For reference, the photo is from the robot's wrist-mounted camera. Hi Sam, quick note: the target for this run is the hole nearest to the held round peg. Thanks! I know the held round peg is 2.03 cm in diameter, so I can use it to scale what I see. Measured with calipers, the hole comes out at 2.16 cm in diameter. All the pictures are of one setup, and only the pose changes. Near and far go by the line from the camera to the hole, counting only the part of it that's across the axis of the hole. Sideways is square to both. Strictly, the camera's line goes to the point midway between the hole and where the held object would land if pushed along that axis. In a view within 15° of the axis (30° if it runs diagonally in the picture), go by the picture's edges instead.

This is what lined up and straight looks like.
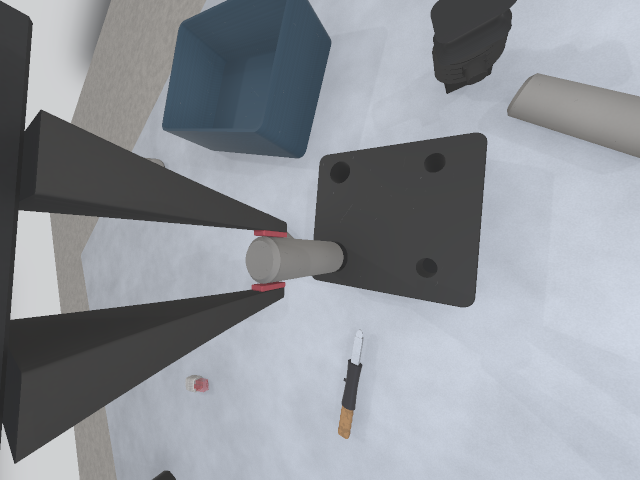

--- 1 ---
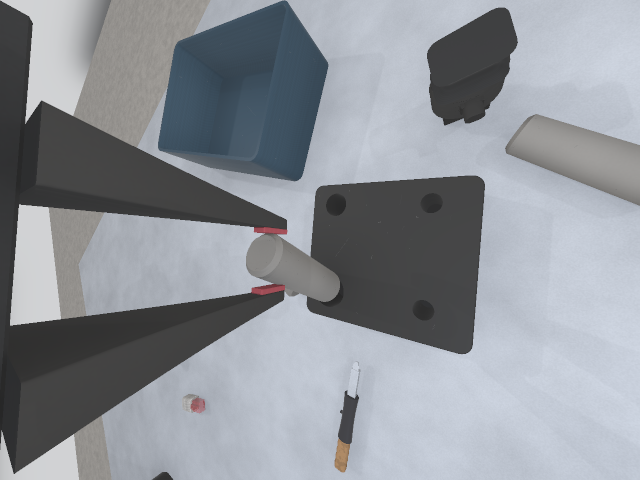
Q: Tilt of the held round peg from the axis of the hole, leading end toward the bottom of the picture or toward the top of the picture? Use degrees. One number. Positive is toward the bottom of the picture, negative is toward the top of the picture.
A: +19
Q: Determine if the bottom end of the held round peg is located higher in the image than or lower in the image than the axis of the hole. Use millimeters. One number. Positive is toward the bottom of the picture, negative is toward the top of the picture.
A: -2.9
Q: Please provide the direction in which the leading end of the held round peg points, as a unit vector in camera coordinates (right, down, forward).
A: [0.46, 0.39, 0.80]

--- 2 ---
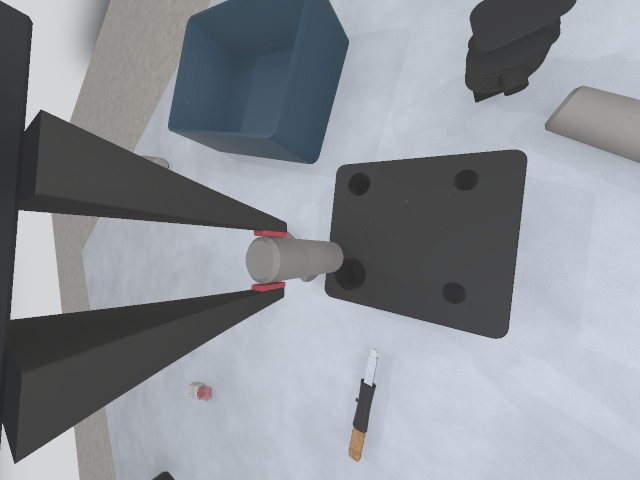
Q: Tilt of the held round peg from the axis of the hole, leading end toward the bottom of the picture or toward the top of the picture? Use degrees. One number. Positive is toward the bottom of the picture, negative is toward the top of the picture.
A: 0
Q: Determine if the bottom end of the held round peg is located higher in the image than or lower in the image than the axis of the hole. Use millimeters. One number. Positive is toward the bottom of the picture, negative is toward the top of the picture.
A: -12.3
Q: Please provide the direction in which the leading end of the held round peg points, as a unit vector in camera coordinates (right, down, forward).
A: [0.51, 0.04, 0.86]

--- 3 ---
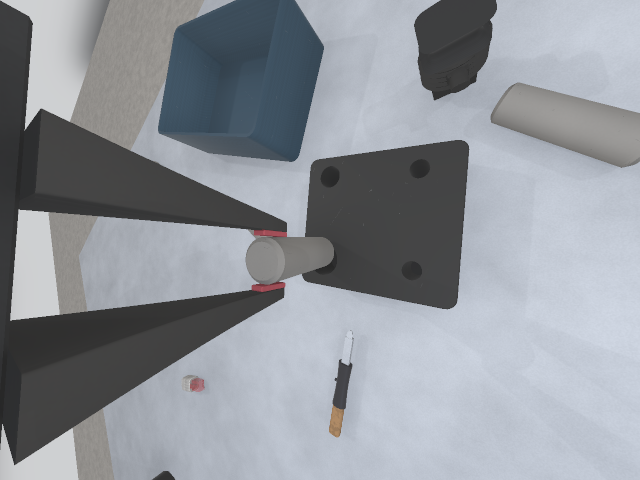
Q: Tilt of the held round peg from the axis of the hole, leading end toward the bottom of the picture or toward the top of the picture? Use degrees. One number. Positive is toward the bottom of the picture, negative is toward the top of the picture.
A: -4
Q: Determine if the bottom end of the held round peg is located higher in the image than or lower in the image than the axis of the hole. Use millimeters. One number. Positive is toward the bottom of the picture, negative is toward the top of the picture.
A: -5.2
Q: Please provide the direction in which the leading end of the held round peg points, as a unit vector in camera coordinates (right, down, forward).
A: [0.39, -0.01, 0.92]

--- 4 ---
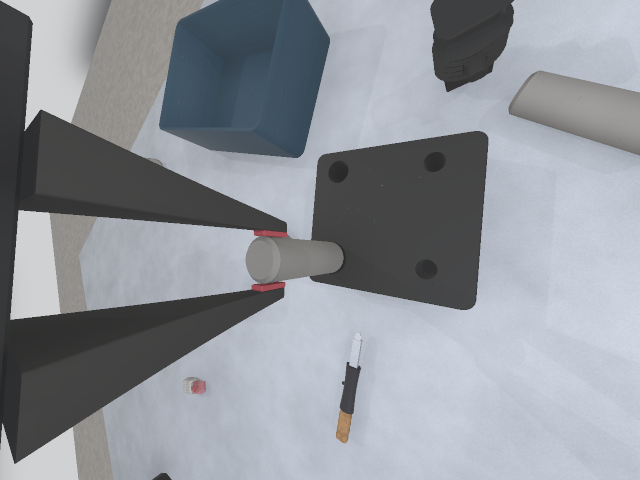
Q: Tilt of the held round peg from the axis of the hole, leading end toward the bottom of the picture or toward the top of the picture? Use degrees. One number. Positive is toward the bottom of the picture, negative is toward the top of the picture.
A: 0
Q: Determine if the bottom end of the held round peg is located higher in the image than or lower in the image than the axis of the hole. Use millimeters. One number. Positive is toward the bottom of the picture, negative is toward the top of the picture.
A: -0.3
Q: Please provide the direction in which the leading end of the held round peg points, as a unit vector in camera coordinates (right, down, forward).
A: [0.51, 0.05, 0.86]

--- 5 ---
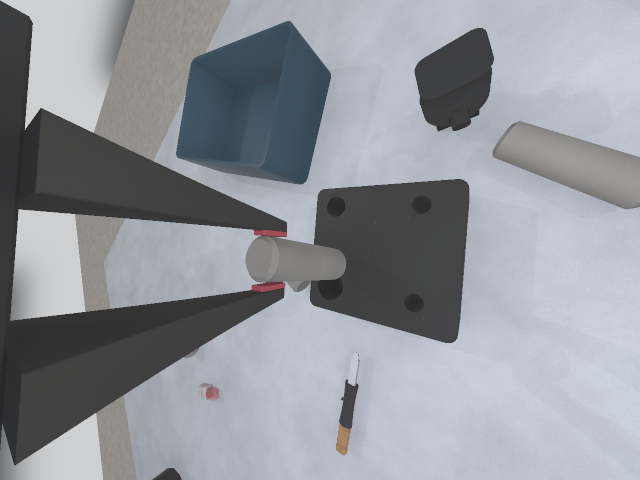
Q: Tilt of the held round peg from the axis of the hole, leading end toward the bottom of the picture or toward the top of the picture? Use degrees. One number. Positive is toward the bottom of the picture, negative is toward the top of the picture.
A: +5
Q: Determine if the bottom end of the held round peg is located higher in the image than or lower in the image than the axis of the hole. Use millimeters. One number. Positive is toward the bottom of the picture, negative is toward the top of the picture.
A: -14.0
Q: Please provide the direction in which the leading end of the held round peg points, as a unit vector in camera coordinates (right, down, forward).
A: [0.55, 0.13, 0.83]

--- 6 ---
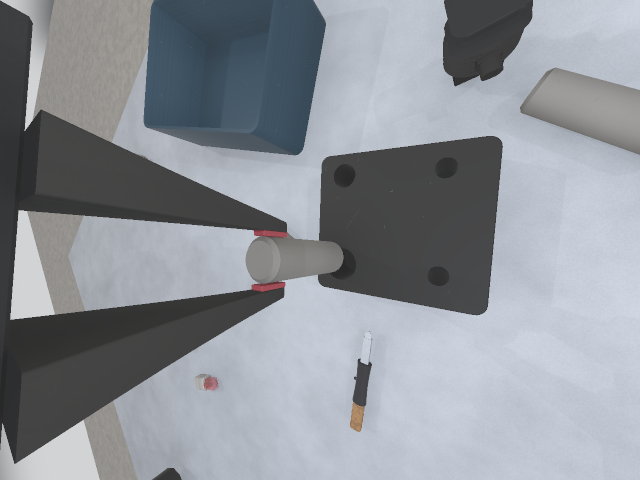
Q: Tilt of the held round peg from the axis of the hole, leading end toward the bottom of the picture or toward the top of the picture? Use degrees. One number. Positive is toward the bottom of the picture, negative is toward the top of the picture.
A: +6
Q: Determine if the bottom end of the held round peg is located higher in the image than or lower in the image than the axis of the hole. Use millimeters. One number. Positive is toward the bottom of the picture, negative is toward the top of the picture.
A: -6.2
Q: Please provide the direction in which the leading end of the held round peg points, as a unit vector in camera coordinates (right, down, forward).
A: [0.51, 0.04, 0.86]

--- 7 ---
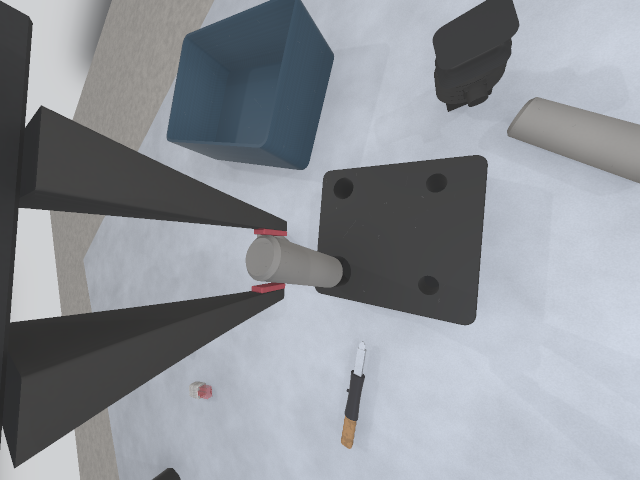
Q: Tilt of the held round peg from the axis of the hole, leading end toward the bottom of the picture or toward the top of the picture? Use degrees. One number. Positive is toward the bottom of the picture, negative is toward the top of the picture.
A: +10
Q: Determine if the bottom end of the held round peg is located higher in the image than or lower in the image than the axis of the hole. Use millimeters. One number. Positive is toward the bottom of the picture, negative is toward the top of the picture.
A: -0.1
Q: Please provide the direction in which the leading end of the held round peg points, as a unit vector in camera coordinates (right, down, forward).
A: [0.50, 0.22, 0.83]
